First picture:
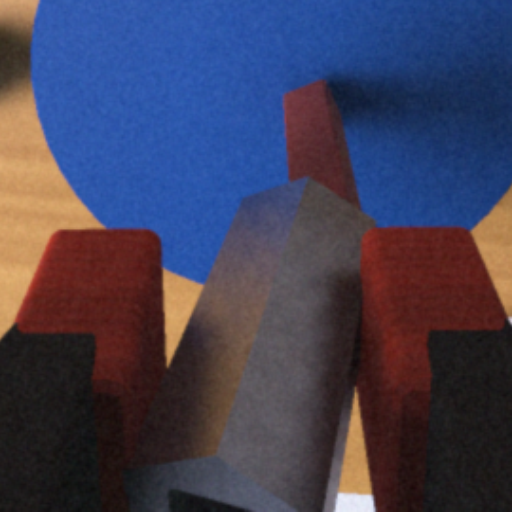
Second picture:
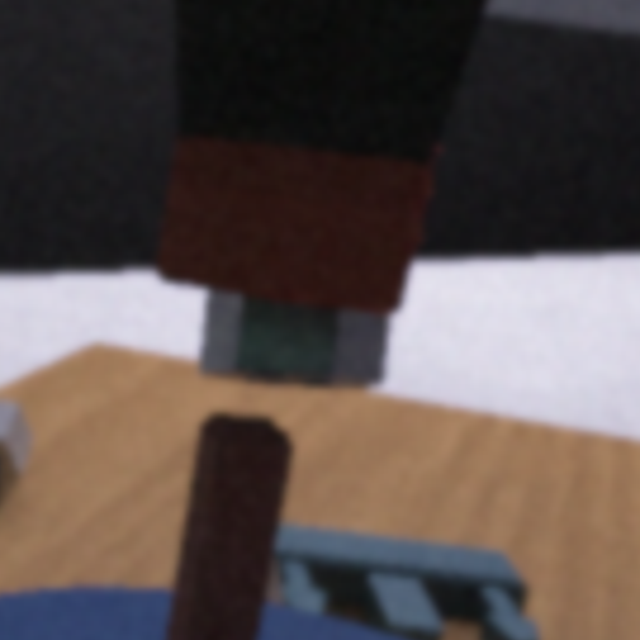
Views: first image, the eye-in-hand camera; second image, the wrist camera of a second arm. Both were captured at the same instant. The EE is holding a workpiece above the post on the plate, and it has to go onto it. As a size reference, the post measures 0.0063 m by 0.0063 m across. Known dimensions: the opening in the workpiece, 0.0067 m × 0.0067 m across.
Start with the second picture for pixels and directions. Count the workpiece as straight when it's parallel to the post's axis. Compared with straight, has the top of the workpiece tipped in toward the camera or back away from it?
It has tipped 16 degrees back away from the camera.

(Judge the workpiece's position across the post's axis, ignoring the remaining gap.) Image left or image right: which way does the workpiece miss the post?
Image right

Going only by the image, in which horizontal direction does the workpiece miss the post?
Rightward

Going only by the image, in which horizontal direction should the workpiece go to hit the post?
Leftward

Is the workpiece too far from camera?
Yes

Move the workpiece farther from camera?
No

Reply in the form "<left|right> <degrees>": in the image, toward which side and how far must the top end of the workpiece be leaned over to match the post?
right 4

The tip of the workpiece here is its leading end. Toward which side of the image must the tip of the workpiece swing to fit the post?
Left

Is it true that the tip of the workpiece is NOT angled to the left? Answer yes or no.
yes
